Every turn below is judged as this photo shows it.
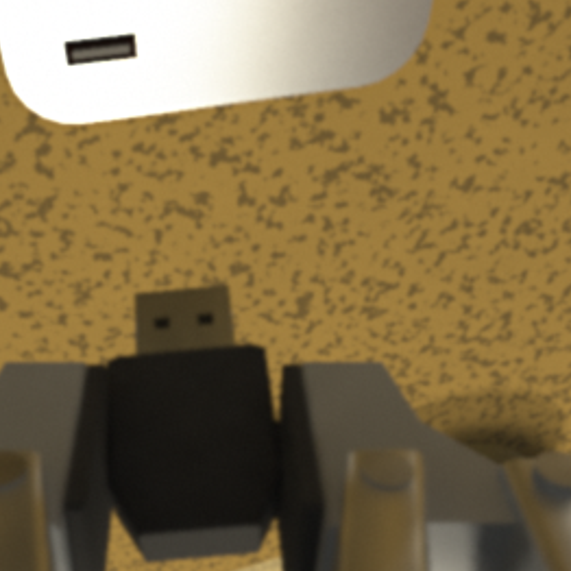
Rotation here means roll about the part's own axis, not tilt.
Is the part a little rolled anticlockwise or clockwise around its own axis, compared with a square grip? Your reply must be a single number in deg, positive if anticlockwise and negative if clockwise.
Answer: 4.0
